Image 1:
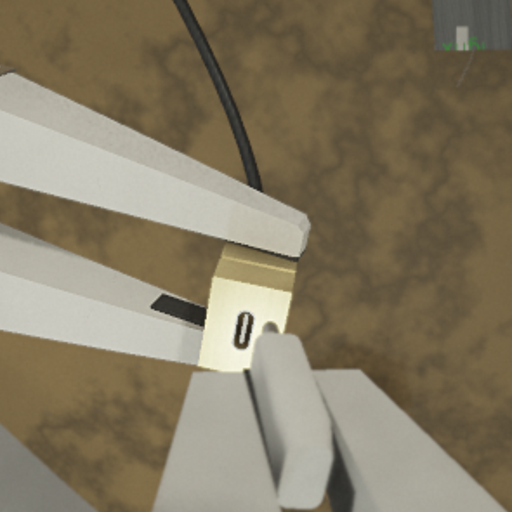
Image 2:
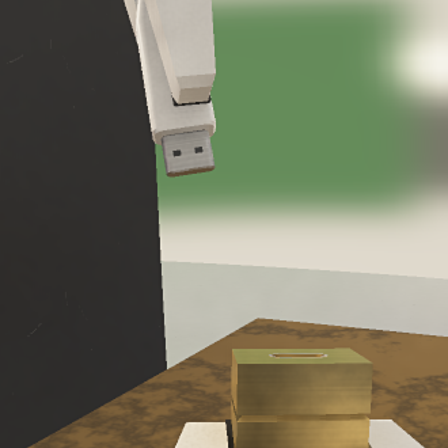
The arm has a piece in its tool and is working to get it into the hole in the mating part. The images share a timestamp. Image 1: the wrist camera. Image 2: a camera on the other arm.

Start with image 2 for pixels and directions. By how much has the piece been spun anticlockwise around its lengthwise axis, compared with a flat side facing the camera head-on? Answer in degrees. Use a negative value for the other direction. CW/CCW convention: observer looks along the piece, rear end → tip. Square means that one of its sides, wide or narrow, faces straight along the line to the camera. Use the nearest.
3

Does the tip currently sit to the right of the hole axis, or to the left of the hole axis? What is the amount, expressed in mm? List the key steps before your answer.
Tip at x=191, y=172, hole at x=298, y=355
Gap along the axis ≈ 30.3 mm
Pushed straight in, it lands at x=191, y=351
Its miss has a component of 107.6 px to the left
Scale that way ≈ 6.01 px/mm
Offset = 107.6 / 6.01 = 17.9 mm
Answer: left, 17.9 mm

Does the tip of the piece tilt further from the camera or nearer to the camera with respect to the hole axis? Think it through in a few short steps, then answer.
If it were straight, the piece would be seen about 97° from end-on
It's seen about 110° from end-on
Its rear end leans 110 - 97 = 13° further from the camera, so its tip points nearer to the camera
Answer: nearer

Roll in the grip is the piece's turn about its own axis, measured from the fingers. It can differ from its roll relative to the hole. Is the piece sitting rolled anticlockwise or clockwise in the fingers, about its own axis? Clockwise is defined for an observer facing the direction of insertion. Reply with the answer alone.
clockwise

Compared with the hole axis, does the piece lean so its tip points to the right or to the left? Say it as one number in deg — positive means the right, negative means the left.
10

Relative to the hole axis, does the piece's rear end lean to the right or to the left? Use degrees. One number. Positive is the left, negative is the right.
10

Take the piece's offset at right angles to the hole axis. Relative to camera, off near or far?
Far

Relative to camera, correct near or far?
Near
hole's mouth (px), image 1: x=243, y=330
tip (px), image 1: x=266, y=345
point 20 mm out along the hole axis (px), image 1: x=226, y=389
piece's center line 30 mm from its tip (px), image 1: x=296, y=451
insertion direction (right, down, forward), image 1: [0.23, -0.40, 0.88]
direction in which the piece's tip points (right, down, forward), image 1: [0.00, -0.29, 0.96]
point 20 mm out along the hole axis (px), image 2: x=300, y=232
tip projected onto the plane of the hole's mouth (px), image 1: x=285, y=257

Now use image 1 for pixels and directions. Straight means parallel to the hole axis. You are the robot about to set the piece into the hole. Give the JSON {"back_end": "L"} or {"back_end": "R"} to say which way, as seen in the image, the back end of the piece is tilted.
{"back_end": "R"}

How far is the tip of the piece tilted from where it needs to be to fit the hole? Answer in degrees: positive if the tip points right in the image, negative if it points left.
-12°
